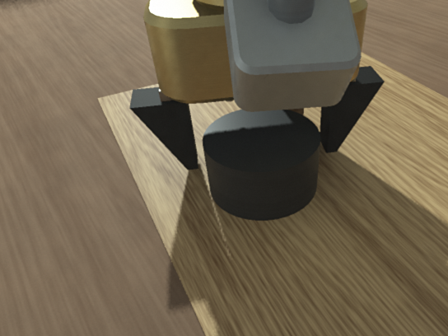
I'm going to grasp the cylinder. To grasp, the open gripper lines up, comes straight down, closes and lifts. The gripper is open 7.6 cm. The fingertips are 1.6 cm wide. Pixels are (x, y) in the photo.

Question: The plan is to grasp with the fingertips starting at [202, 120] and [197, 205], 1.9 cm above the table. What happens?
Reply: It slips out as the fingers close.
